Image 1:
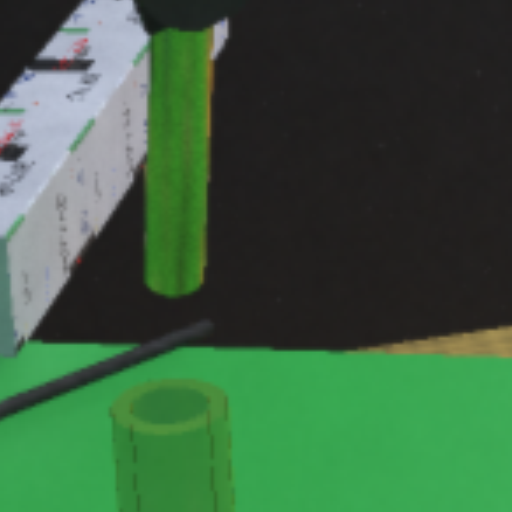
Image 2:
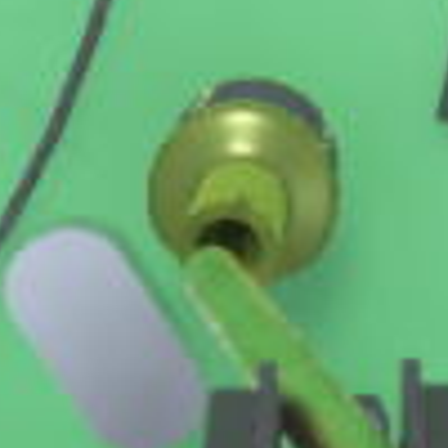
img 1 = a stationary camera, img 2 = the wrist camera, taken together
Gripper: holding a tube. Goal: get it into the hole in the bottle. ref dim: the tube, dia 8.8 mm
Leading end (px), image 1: [173, 275]
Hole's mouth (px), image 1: [169, 405]
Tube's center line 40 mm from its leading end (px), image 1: [180, 60]
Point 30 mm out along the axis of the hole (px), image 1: [157, 219]
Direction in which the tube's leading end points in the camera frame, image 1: [-0.07, 0.84, 0.55]
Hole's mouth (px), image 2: [228, 250]
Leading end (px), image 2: [211, 274]
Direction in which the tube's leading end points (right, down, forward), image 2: [-0.33, -0.22, 0.92]
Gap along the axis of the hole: 20.2 mm
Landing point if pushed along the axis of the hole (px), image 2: [222, 238]
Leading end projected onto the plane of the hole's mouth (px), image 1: [181, 399]
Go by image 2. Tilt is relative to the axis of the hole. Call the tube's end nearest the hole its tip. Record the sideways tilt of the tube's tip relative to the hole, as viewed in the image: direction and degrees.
Left, 17°
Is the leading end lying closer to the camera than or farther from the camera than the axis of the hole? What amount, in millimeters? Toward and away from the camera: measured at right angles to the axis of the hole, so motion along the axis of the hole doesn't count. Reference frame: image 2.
Closer, 1.8 mm
